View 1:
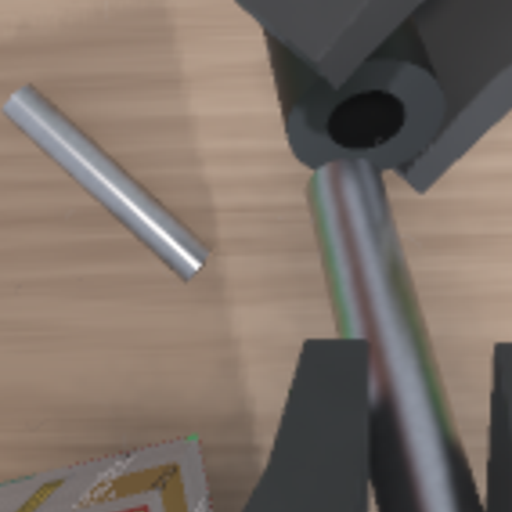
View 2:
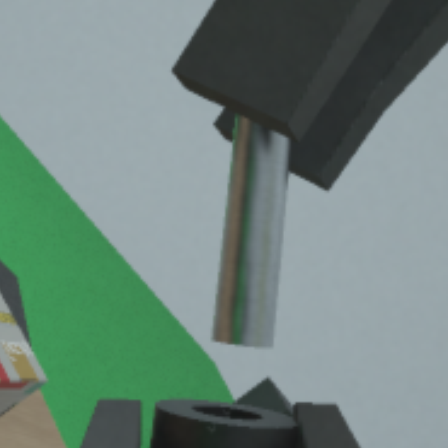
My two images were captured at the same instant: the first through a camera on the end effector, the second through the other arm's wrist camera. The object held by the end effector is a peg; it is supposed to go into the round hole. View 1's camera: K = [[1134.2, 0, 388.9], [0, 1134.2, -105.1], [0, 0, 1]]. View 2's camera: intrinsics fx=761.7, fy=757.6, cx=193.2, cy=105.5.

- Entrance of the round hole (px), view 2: [226, 412]
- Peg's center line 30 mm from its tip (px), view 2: [261, 154]
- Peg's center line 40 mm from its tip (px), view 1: [430, 511]
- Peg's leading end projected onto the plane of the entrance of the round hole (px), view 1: [328, 129]
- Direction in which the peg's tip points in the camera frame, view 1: [-0.23, -0.56, 0.80]
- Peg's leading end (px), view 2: [242, 344]
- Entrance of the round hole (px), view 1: [366, 120]
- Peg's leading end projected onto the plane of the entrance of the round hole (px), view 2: [235, 408]
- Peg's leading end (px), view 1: [343, 185]
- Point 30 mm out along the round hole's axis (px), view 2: [248, 207]
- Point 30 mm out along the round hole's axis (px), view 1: [427, 319]
